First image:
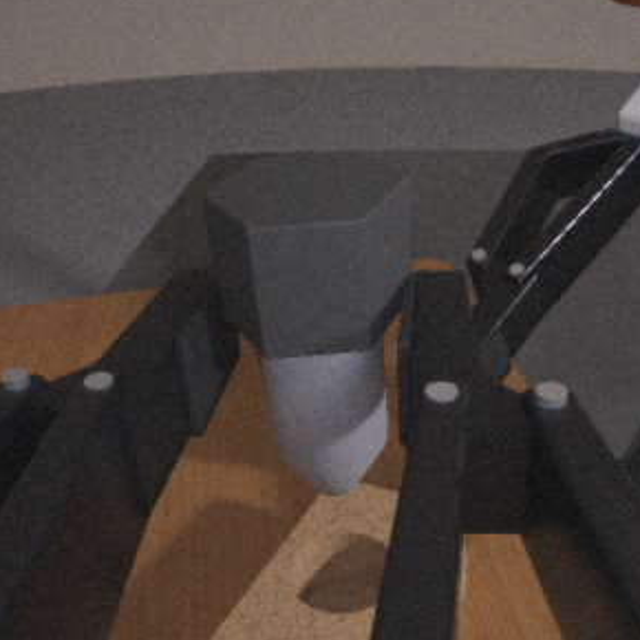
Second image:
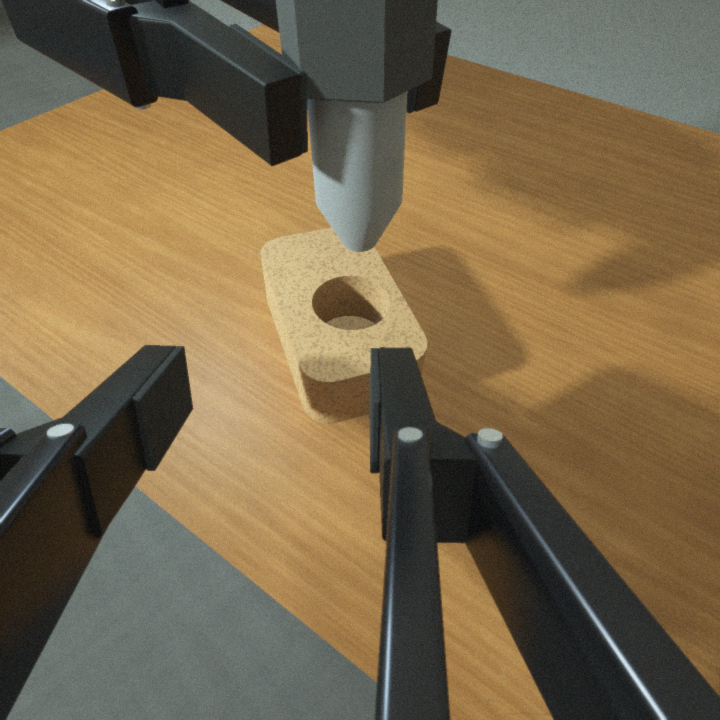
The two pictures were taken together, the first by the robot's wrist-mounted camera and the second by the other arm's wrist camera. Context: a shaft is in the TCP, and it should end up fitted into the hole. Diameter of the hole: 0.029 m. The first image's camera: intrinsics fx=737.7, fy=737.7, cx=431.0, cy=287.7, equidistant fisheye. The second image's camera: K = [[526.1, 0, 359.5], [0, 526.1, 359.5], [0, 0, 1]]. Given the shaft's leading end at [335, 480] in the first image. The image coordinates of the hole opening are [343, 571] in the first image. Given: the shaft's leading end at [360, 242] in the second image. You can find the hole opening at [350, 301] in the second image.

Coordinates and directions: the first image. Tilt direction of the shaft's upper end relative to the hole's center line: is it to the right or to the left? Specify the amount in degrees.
left, 1 degree
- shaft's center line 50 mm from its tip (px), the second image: [356, 76]
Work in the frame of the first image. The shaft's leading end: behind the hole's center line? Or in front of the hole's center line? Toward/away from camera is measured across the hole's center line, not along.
behind
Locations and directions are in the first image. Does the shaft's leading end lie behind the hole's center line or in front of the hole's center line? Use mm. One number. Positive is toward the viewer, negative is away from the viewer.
-3.7
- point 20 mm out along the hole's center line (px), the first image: [337, 518]
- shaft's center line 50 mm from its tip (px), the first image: [316, 307]
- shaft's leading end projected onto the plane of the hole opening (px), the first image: [344, 560]
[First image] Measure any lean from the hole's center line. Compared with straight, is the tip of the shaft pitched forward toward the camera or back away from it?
The tip is pitched back away from the camera.
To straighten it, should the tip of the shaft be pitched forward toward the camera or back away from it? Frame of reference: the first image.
The tip should be pitched forward toward the camera.
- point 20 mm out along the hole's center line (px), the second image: [352, 259]
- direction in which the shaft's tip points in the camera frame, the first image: [0.00, 0.85, 0.53]
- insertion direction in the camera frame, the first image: [0.00, 0.89, 0.46]
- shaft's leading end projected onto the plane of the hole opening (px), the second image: [357, 307]
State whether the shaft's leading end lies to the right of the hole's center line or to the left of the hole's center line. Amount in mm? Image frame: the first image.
right, 0.7 mm
